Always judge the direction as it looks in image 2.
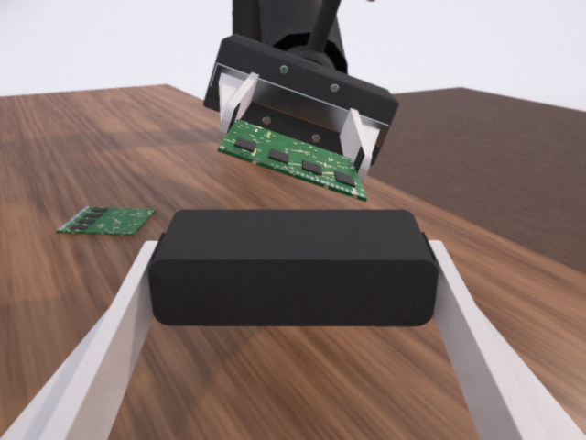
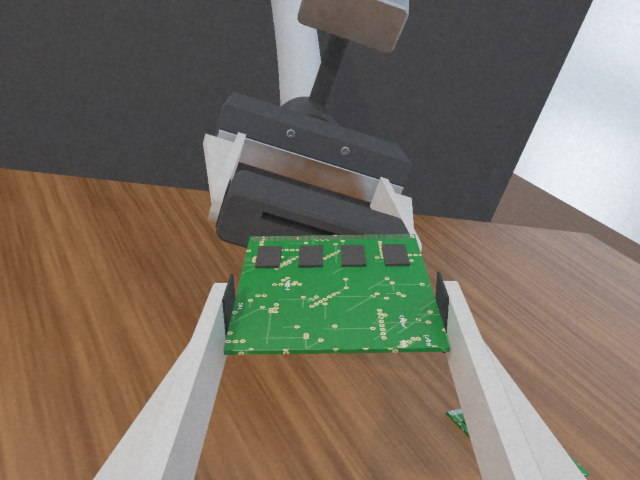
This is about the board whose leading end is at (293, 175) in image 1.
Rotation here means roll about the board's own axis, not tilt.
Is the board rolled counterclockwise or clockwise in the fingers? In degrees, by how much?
0°

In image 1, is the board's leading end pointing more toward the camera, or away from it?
toward

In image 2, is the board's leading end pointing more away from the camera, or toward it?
away
